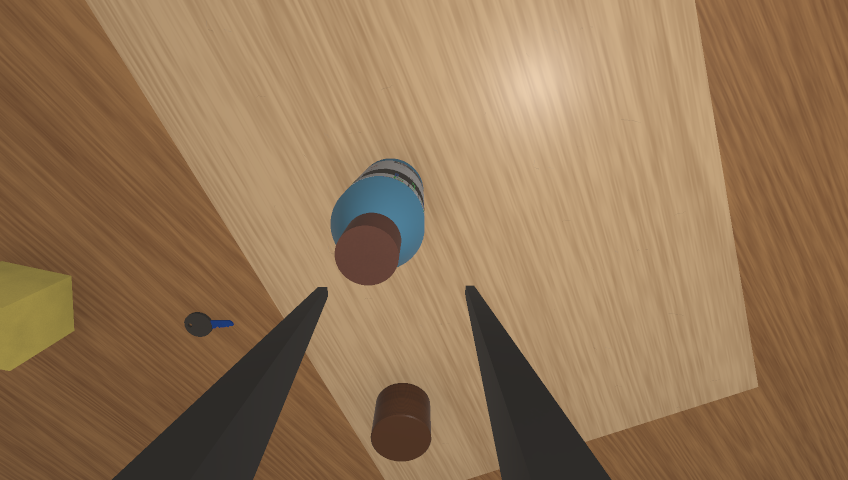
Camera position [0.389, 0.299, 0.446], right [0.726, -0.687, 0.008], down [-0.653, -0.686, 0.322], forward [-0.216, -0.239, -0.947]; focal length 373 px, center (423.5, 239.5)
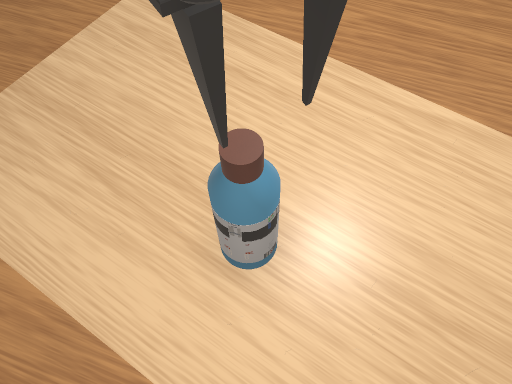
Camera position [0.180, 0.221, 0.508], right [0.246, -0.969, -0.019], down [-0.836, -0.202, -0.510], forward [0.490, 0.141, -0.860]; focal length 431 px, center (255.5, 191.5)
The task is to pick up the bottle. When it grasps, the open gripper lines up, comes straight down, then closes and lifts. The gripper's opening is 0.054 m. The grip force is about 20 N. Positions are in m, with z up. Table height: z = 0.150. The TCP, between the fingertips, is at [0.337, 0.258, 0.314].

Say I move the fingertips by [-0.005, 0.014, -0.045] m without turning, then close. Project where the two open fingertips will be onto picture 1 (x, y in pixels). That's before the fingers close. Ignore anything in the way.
[322, 238] and [429, 238]

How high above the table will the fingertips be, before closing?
0.118 m

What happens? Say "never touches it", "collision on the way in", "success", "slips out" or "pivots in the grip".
success

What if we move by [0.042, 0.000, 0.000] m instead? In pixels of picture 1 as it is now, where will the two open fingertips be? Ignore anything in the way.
[403, 220] and [550, 219]

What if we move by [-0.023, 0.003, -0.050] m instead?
[317, 270] and [418, 269]
